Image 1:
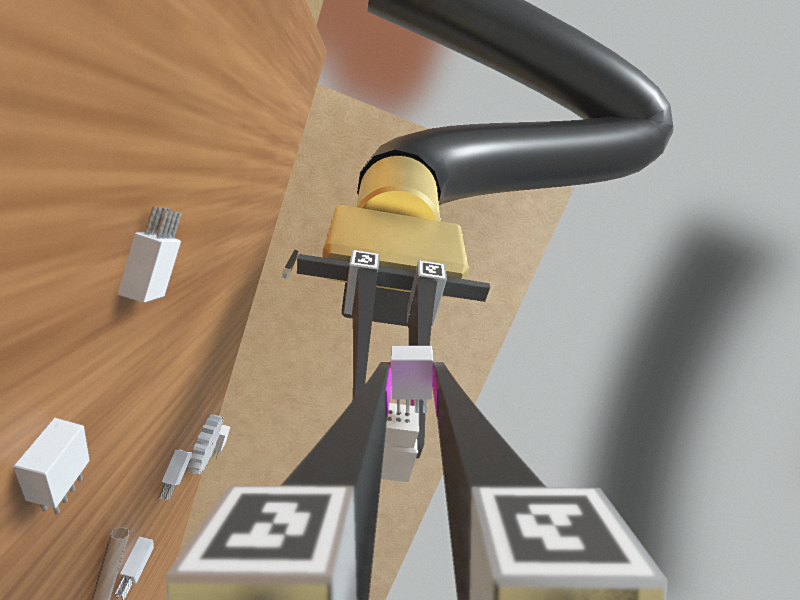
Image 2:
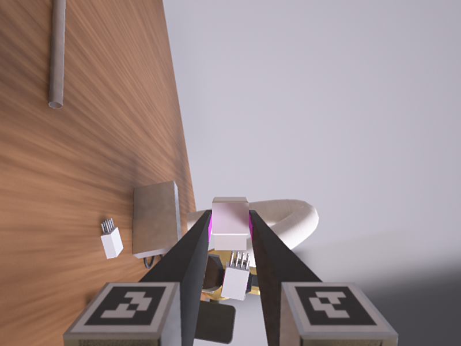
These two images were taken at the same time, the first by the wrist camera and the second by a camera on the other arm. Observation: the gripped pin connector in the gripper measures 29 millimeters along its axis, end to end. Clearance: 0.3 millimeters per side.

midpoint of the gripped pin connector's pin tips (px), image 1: (412, 408)
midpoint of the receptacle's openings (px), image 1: (394, 415)
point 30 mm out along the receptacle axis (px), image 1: (407, 359)
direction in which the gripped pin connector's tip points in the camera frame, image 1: [0.02, 0.83, 0.56]
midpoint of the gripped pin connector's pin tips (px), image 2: (240, 253)
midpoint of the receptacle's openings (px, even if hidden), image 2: (230, 246)
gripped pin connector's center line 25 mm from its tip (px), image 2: (233, 289)
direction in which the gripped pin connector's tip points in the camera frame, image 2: [0.19, -0.98, -0.08]
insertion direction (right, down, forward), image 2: [0.00, -1.00, -0.08]
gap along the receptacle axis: 3.9 mm
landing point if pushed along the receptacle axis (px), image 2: (240, 247)
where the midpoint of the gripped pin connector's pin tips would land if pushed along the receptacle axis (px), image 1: (410, 415)

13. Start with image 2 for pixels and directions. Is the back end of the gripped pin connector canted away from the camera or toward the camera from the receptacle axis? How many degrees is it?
0°

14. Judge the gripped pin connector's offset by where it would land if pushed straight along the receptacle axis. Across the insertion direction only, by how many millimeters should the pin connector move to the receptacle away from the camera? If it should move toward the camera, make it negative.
+1.2 mm

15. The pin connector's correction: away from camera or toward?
Away from the camera.

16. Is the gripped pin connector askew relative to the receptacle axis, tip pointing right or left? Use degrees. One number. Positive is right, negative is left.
11

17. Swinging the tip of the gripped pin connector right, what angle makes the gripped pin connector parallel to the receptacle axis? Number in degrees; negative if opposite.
-11

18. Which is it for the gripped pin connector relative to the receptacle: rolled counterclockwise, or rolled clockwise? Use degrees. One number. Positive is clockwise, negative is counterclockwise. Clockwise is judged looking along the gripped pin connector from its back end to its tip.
1
